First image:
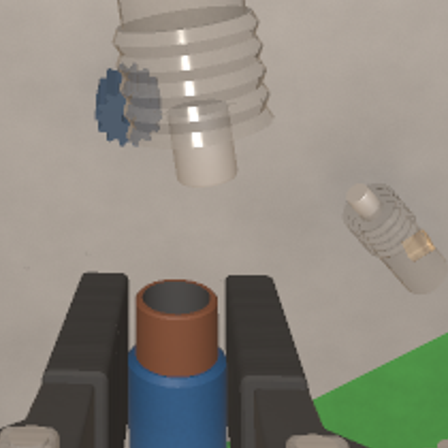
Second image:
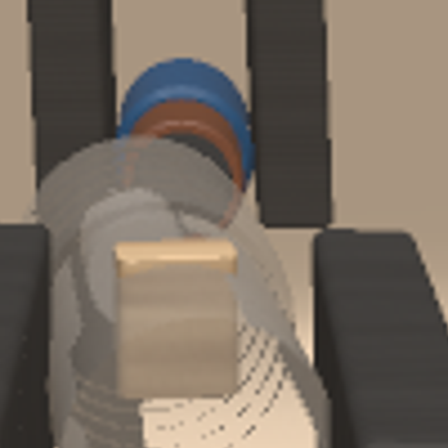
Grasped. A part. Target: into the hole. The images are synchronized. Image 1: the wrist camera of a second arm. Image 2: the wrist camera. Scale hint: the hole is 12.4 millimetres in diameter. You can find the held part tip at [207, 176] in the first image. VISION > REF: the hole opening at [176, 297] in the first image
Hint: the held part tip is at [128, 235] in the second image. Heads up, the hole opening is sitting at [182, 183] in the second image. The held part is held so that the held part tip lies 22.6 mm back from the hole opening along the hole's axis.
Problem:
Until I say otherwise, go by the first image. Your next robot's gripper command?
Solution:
Swing the part's rear end 8.0 degrees right, pivoting on its tip. Shift the part 6 mm left and 1 mm to the far side. Then slide it straight in.
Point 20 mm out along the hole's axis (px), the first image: [175, 188]
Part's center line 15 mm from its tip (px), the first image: [195, 93]
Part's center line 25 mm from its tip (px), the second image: [155, 320]
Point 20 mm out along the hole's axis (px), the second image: [181, 237]
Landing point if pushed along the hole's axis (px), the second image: [135, 175]
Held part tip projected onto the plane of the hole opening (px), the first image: [208, 300]
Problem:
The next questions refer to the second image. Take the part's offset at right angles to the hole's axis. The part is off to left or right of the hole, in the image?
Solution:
Left
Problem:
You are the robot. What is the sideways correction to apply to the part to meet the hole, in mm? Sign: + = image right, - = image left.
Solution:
+6 mm
